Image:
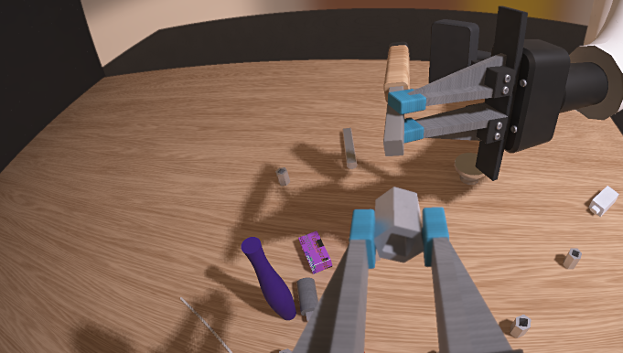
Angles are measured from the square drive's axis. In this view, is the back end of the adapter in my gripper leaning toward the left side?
No
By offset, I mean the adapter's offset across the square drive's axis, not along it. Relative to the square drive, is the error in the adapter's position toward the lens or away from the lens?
Away from the lens
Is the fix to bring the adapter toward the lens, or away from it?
Toward the lens, 2.0 mm.
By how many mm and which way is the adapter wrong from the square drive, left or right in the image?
3.4 mm right
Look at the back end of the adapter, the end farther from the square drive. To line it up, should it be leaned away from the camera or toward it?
Away
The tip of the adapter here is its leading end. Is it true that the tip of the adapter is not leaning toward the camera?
Yes
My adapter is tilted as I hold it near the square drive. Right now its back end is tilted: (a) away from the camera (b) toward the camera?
b
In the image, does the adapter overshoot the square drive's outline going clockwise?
Yes.
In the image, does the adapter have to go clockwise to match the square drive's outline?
No.
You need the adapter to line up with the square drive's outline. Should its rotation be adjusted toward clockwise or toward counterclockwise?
It should be adjusted toward counterclockwise.
